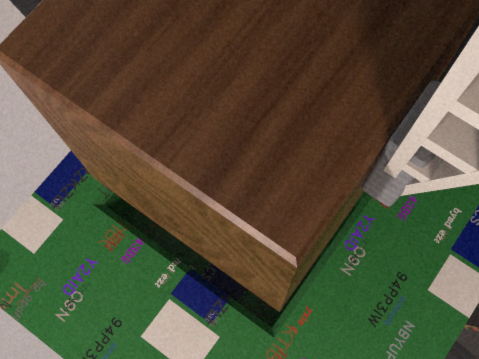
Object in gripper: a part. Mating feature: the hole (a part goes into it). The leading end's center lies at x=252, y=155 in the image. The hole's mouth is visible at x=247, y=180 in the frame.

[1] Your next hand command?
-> Move the part 1.3 mm to the left. Then slide it straight in.
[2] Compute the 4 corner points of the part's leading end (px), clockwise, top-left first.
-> x=229, y=26, x=401, y=133, x=278, y=307, x=100, y=178
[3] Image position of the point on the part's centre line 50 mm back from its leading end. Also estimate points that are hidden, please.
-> x=250, y=34
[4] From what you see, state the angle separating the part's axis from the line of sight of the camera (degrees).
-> 23°
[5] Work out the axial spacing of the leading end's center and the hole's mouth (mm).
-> 18.9 mm
